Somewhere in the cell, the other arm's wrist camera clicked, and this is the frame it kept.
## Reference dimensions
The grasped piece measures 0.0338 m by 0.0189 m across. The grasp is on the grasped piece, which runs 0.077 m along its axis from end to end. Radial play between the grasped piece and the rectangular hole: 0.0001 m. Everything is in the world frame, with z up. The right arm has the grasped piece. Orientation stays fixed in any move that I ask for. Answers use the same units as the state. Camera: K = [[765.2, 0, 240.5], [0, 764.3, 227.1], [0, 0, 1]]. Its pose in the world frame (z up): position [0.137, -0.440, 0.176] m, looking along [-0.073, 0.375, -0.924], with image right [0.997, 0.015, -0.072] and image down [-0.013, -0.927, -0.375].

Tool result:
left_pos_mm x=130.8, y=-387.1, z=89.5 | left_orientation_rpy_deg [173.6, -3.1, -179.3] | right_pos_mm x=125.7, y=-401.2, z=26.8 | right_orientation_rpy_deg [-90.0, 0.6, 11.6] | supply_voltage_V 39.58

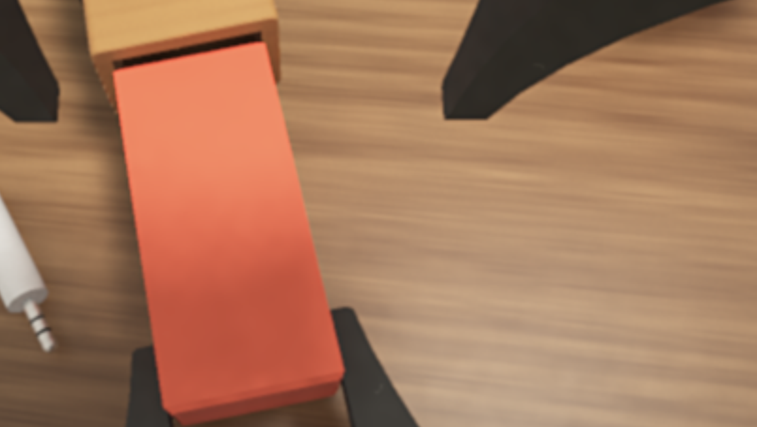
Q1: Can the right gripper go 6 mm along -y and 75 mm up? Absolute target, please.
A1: x=125.7, y=-407.2, z=101.8
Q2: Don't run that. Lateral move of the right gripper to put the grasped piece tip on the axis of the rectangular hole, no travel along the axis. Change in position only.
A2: x=0.0, y=0.0, z=0.1
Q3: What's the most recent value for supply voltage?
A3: 39.58 V
